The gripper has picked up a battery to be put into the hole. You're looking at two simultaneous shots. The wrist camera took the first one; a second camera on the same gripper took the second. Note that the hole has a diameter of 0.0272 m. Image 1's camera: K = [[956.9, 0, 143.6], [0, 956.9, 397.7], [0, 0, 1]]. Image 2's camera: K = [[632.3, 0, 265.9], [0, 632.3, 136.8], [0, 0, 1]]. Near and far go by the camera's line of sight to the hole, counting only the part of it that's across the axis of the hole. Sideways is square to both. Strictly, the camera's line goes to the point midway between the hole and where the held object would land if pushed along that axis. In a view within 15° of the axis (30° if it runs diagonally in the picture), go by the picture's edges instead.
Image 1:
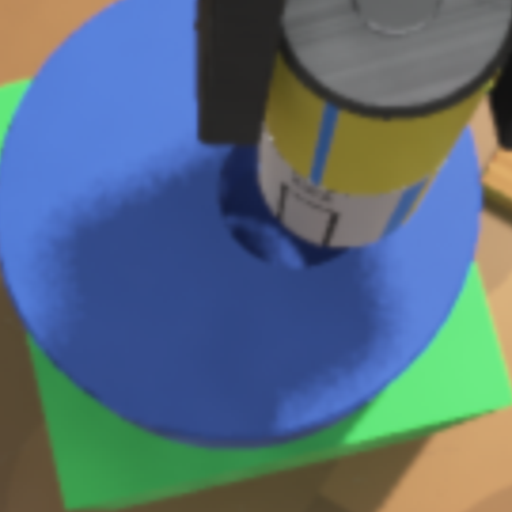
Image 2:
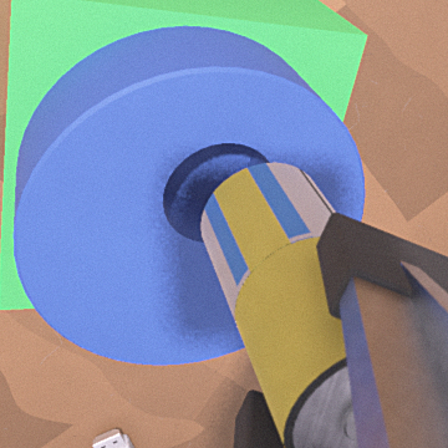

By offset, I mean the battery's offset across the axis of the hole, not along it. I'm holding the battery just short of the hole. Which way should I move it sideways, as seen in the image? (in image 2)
Left.

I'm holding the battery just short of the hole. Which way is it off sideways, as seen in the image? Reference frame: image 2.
Right.

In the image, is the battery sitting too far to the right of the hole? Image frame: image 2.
Yes

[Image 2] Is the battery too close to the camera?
Yes.
